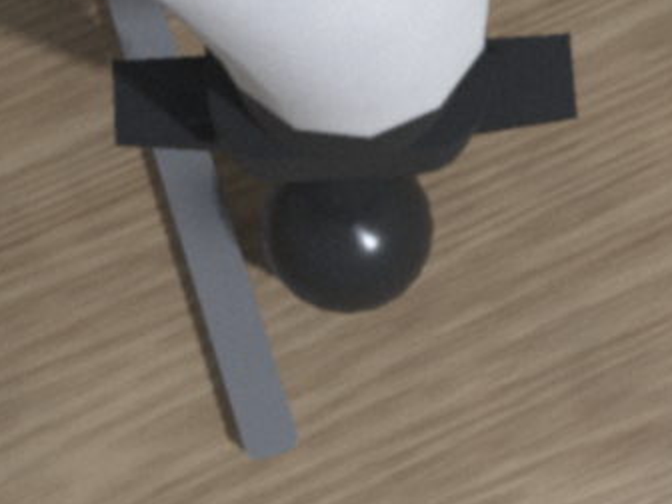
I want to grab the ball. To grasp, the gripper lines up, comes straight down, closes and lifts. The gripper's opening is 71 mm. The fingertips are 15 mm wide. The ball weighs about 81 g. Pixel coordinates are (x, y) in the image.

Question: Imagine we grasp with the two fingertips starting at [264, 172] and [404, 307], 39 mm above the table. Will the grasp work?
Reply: Yes.
